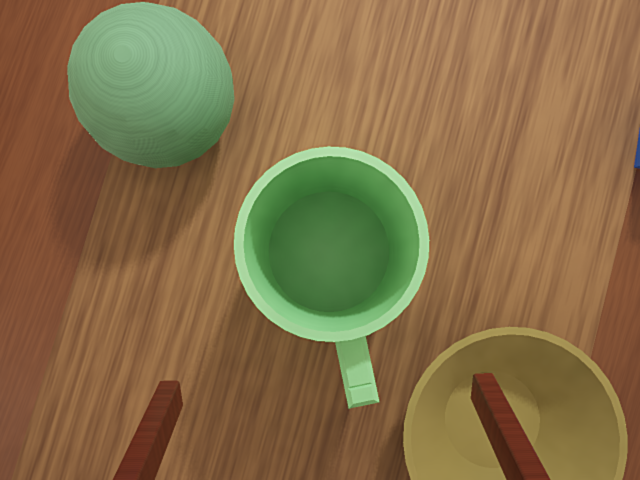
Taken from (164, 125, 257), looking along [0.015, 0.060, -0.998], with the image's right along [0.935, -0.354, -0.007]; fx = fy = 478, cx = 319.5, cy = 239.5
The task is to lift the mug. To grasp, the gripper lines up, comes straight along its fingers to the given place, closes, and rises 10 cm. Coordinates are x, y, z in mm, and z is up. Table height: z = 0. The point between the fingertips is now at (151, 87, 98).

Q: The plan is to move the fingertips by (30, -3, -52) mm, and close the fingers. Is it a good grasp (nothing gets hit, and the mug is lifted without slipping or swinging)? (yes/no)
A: yes
